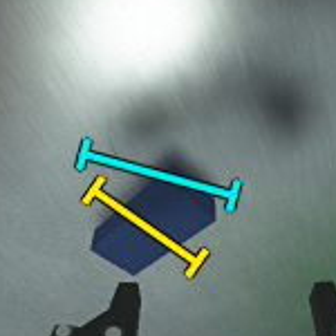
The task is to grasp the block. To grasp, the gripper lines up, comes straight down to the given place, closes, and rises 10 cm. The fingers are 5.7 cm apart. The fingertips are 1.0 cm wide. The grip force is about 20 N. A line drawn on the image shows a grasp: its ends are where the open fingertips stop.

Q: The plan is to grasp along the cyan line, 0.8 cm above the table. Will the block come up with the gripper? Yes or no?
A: No
